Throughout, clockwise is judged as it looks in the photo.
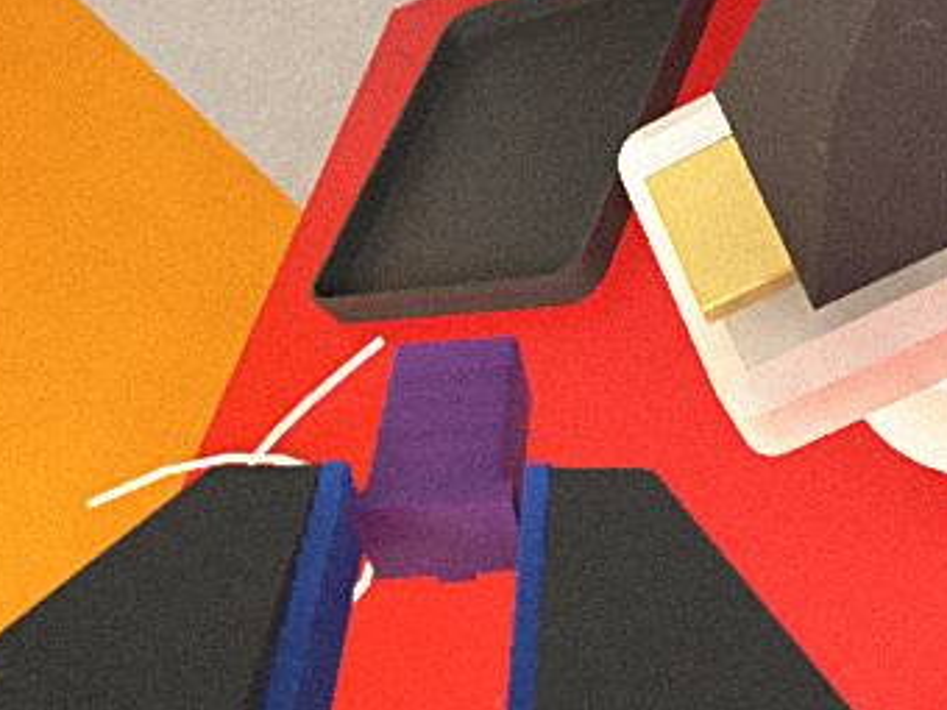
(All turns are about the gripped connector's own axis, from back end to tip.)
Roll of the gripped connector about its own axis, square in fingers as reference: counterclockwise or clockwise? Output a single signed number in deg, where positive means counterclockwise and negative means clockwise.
7
